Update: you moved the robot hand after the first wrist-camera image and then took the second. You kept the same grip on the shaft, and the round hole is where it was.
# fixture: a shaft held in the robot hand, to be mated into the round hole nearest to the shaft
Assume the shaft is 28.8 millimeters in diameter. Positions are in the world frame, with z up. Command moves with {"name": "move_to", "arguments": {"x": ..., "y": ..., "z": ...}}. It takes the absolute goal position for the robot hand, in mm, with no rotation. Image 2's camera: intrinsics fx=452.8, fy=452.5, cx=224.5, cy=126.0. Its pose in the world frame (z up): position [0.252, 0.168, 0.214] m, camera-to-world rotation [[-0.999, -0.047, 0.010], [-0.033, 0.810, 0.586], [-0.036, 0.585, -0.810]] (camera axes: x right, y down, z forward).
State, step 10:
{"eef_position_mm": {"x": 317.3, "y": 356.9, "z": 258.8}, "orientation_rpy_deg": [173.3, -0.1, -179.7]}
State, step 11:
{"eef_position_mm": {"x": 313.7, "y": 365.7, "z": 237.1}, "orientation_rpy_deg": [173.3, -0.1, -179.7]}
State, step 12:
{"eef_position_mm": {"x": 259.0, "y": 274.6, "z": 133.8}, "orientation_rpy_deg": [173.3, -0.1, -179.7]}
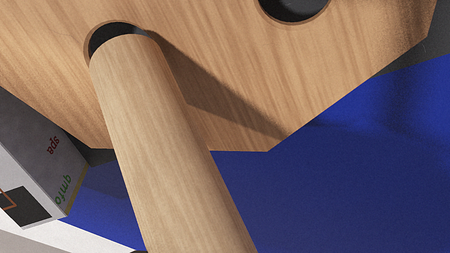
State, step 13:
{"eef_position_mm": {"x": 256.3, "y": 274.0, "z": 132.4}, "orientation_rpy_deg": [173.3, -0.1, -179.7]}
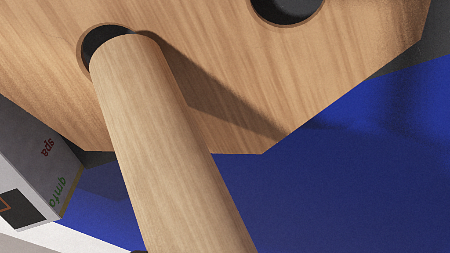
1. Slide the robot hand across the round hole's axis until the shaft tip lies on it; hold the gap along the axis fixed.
{"name": "move_to", "arguments": {"x": 263.3, "y": 277.0, "z": 132.4}}
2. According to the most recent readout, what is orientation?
[173.3, -0.1, -179.7]
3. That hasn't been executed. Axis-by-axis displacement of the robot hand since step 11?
{"x": -57.4, "y": -91.7, "z": -104.7}
